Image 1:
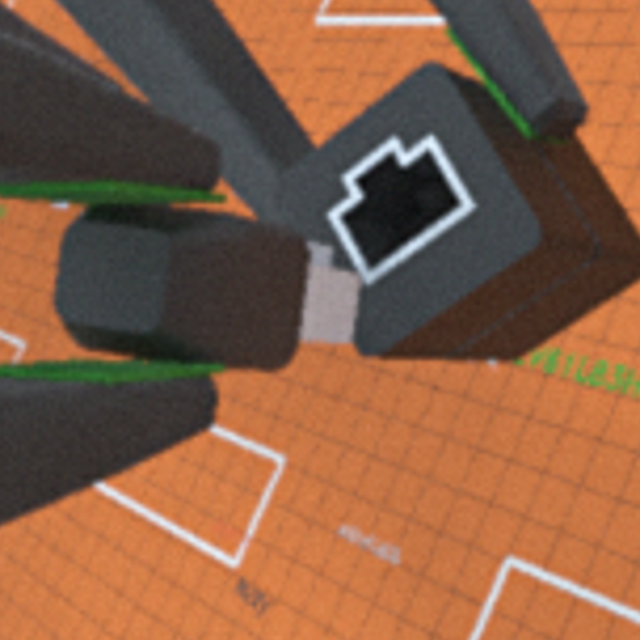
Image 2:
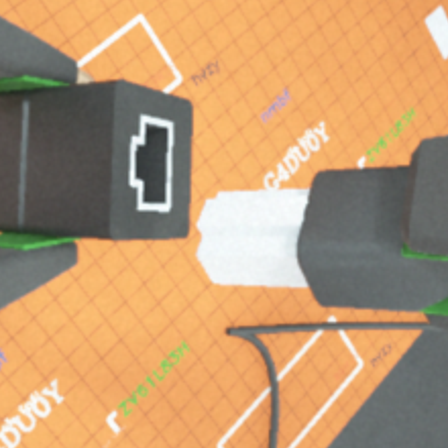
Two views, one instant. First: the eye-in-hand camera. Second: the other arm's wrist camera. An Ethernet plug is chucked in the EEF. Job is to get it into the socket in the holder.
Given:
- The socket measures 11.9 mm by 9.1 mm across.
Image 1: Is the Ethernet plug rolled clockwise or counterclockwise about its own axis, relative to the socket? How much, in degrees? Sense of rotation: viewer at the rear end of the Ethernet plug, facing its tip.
clockwise, 40°

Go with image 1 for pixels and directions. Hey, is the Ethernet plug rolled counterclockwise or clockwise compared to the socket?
clockwise

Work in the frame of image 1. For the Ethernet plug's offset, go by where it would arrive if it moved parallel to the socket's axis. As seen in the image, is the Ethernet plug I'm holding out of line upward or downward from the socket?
downward

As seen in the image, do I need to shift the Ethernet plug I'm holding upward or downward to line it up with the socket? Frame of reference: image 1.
upward

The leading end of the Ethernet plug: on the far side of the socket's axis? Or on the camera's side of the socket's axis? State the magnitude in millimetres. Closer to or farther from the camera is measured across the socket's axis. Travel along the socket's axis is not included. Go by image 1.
far side, 5 mm

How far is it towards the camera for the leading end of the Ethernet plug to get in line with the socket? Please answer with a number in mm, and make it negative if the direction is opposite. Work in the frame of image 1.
5

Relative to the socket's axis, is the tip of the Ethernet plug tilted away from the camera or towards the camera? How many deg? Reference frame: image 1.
away, 3°

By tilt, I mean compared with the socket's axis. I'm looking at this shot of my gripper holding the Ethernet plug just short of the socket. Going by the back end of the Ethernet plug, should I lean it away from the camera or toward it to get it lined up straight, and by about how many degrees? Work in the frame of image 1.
Away from the camera, 3°

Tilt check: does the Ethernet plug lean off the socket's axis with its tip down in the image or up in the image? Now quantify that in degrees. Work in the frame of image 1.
down, 1°
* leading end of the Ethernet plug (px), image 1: (302, 301)
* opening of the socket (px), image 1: (399, 210)
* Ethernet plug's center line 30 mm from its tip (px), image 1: (131, 279)
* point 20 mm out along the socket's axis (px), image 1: (298, 186)
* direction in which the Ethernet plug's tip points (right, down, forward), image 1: [0.47, 0.07, 0.88]
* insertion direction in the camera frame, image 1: [0.53, 0.06, 0.85]
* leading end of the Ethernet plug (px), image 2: (214, 237)
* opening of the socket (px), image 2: (155, 164)
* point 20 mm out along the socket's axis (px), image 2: (284, 163)
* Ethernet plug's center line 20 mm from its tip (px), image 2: (355, 237)
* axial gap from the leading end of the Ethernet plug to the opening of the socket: 8 mm
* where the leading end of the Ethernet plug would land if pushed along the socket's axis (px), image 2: (168, 234)
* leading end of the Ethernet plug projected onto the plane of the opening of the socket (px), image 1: (340, 305)

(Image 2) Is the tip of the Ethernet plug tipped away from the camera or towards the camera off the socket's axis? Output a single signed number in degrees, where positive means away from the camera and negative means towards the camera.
-1

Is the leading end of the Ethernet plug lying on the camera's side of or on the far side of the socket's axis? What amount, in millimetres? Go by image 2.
far side, 4 mm

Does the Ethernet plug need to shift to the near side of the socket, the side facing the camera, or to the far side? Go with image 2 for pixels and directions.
near
